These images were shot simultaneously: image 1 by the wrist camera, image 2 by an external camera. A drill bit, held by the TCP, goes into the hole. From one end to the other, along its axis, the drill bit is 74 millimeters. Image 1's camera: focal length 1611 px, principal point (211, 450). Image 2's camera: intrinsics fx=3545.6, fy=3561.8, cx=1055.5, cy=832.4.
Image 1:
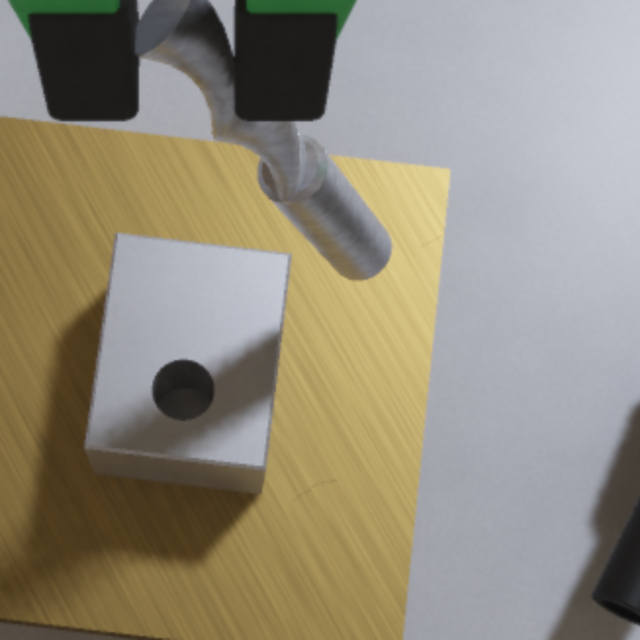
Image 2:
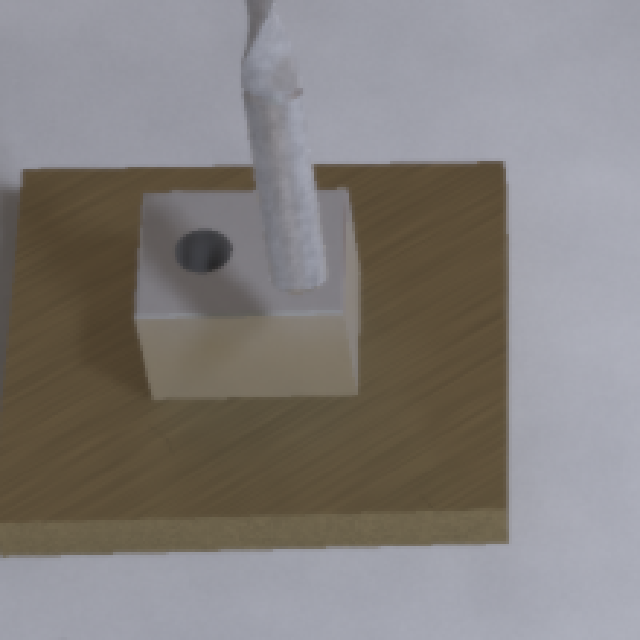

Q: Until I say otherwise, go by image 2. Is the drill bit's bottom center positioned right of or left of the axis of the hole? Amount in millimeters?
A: right, 14.0 mm
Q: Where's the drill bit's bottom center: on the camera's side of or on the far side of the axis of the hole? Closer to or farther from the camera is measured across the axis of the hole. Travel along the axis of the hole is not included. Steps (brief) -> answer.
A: Image 2: bottom at (299, 282), hole at (203, 250)
Image 1: bottom at (362, 251), hole at (183, 389)
Let g be the gap along the axis, d the offset away from image 2's camera, and s the offset to the right in image 2
s ≈ 14.0 mm
In image 2 it looks -7.1 mm out along the axis: 0.67 g + 0.75 d - 0.01 s = -7.1
In image 1 it looks 26.2 mm across the axis (right is positive): -1.0 d + 0.03 s = 26.2
Solving: g = 18.5 mm, d = -25.8 mm
Answer: camera's side
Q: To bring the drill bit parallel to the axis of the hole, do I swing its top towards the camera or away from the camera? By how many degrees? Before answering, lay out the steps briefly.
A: If it were straight, the drill bit would be seen about 41° from end-on
It's seen about 61° from end-on
Its top leans 61 - 41 = 20° away from the camera, so its bottom points towards the camera
Answer: towards, 20°
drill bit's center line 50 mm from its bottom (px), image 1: (244, 112)
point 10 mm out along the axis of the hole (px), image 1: (182, 373)
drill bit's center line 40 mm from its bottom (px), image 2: (266, 45)
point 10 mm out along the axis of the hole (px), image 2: (194, 209)
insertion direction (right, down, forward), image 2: [-0.07, 0.53, 0.85]
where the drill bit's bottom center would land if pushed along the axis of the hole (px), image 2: (312, 358)
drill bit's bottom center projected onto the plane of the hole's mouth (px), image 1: (351, 290)
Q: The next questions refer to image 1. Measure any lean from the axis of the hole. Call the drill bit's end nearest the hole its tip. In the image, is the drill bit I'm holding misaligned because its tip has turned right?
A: Yes
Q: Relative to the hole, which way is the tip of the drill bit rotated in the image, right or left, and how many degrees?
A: Right, 20 degrees
